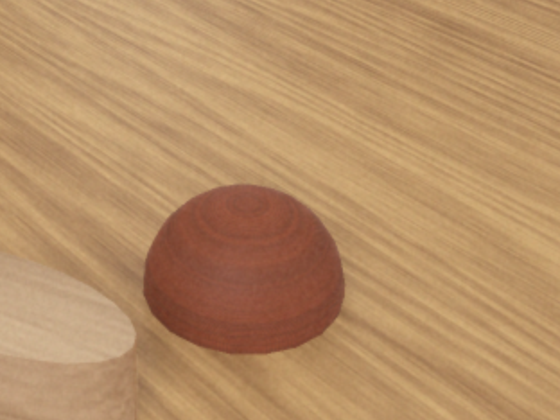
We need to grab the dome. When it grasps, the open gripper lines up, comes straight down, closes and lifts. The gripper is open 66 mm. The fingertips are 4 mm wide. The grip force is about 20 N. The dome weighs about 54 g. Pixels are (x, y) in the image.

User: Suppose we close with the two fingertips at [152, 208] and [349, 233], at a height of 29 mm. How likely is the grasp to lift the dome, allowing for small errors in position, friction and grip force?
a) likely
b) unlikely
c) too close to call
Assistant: b
